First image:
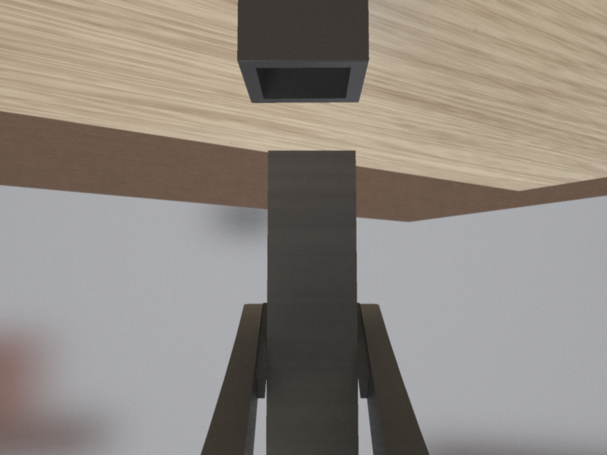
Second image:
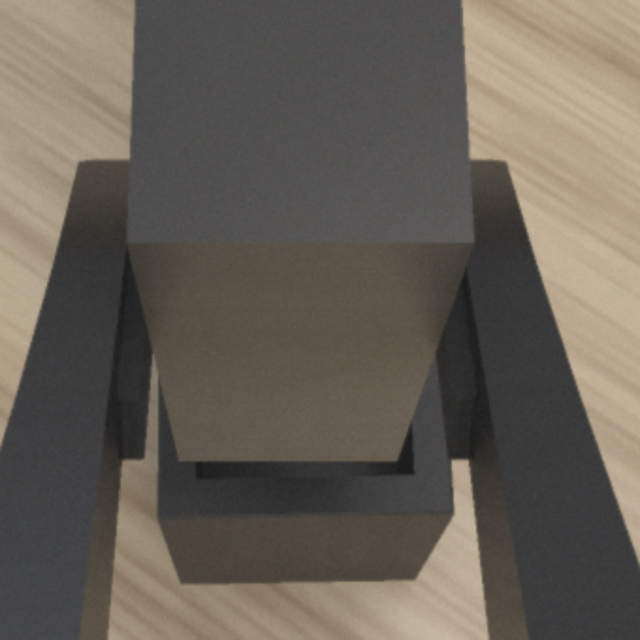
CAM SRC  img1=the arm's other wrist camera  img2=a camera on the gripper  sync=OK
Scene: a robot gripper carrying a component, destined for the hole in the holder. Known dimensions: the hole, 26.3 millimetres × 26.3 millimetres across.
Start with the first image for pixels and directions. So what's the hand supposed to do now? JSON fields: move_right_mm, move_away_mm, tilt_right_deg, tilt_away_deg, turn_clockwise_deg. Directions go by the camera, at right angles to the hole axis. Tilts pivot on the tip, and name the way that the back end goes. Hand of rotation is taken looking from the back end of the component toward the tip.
{"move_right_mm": -2.1, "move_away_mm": 3.6, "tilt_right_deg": 0, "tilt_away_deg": 0, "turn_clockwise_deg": -1}
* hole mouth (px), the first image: [304, 84]
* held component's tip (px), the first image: [311, 160]
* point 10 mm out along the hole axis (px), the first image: [304, 117]
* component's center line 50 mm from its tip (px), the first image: [311, 336]
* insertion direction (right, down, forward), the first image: [0.00, -0.99, 0.11]
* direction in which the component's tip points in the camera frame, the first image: [0.00, -0.99, 0.11]
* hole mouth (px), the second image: [302, 366]
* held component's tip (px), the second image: [287, 352]
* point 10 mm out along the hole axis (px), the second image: [303, 348]
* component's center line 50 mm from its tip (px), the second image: [293, 219]
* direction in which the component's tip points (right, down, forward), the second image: [0.00, 0.44, 0.90]
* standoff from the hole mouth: 23.8 mm
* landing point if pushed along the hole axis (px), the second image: [285, 397]
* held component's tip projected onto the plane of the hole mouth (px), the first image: [311, 79]
